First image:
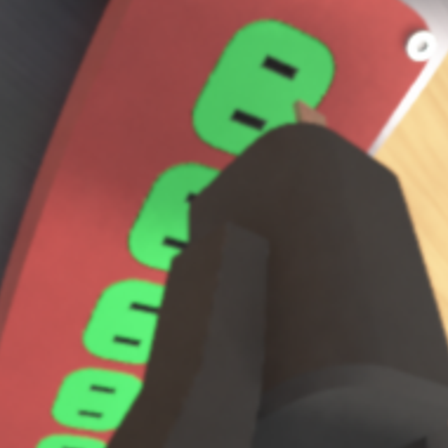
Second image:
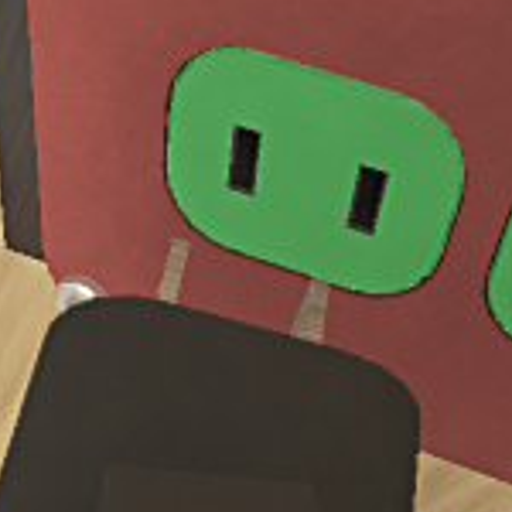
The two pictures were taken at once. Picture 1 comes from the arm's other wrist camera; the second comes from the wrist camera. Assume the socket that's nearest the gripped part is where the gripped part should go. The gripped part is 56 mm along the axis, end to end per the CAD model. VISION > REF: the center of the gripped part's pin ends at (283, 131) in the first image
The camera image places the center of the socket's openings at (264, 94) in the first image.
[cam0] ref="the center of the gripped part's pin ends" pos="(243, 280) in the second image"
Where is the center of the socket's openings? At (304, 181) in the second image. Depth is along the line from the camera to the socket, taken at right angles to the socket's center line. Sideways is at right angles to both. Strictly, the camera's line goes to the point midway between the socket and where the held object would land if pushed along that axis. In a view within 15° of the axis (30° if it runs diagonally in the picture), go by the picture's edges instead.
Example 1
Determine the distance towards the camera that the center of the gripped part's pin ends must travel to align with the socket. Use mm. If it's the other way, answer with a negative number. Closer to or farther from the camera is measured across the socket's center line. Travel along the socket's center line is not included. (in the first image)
0.0

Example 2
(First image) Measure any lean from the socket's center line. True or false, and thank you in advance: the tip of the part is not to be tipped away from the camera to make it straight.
False

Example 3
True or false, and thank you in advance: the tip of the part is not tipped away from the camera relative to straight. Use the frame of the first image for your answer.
True

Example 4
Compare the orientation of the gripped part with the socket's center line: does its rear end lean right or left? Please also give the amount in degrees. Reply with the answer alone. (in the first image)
Left, 12°

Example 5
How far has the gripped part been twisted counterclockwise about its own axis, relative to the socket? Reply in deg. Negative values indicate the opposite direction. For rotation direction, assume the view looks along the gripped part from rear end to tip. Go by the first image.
-9
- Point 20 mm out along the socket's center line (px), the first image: (290, 144)
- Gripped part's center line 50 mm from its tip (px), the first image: (324, 394)
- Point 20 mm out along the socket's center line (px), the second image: (224, 315)
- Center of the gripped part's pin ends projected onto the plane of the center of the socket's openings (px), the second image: (303, 180)
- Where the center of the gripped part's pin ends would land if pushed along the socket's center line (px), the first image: (264, 94)
